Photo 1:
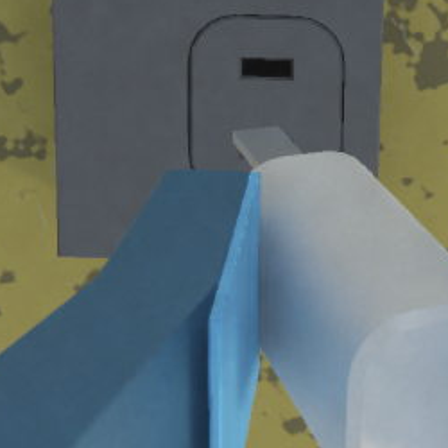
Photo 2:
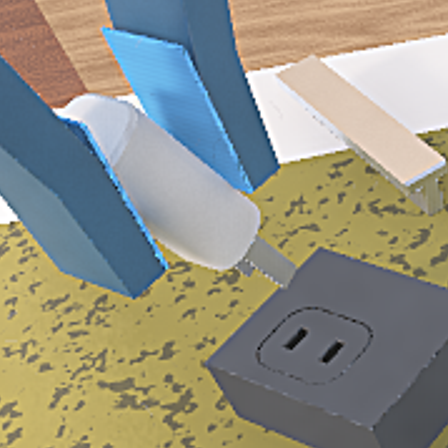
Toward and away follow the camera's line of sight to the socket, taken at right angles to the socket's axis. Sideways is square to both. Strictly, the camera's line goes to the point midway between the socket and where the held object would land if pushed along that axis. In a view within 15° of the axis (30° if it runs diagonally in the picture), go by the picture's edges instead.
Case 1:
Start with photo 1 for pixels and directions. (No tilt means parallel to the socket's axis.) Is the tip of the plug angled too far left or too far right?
Too far left
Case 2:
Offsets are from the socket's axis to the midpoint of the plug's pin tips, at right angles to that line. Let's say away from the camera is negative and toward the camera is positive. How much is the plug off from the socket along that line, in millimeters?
-1.2 mm
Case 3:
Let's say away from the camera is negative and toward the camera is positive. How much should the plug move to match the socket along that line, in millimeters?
+1.2 mm
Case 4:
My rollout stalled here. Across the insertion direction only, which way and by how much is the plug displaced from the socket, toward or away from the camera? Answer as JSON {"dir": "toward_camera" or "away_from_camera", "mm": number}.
{"dir": "away_from_camera", "mm": 1.2}
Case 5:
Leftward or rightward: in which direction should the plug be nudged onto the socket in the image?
Leftward
